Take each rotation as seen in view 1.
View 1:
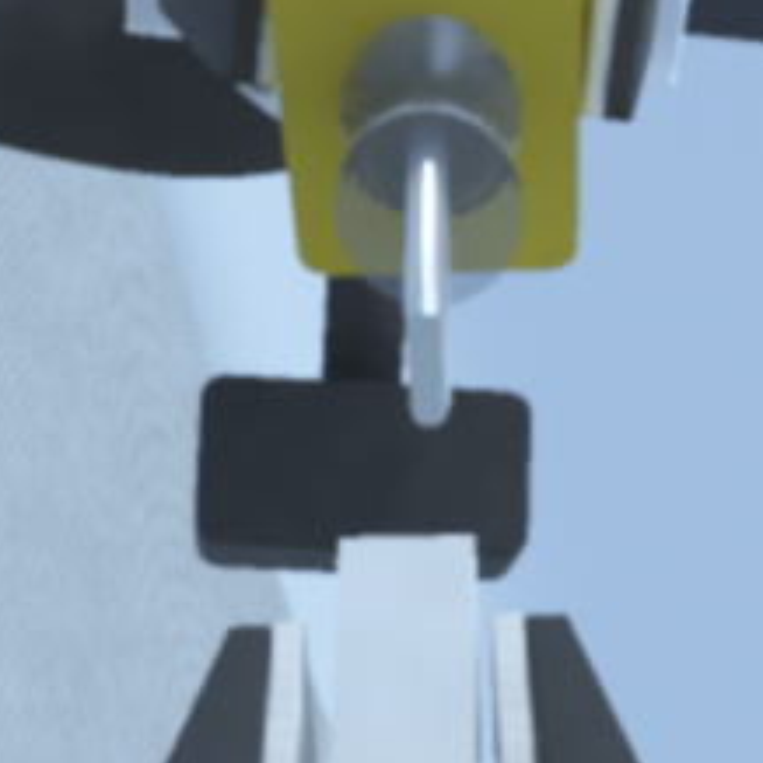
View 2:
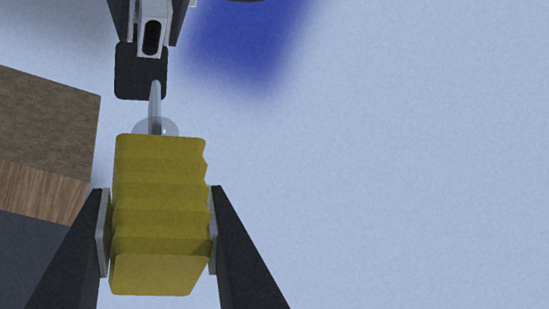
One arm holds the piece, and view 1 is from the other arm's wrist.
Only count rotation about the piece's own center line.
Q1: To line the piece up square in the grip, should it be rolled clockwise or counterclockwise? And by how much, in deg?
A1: 9° clockwise
